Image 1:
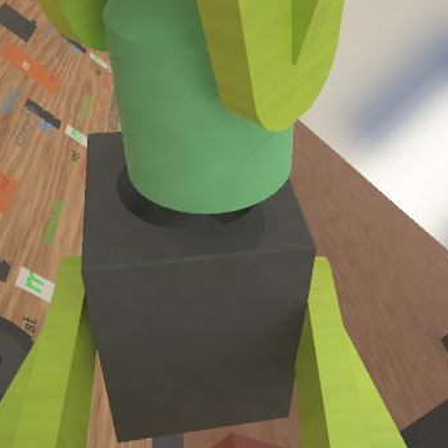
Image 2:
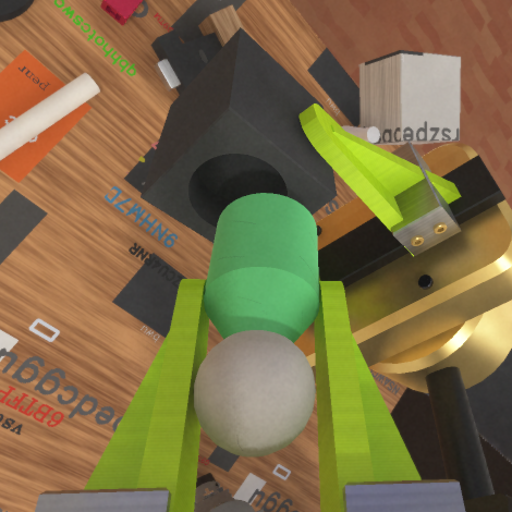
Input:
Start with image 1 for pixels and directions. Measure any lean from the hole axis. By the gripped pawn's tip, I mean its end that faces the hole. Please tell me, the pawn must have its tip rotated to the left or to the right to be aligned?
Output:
To the left.
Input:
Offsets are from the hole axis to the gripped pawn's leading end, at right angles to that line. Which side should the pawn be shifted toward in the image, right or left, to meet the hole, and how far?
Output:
Left, 3.0 mm
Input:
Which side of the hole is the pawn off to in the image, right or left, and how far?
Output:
Right, 3.0 mm
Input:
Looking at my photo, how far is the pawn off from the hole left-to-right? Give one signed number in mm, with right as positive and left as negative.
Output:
+3.0 mm
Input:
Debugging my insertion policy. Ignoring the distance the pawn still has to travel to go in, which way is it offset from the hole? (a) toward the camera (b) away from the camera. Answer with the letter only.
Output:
a
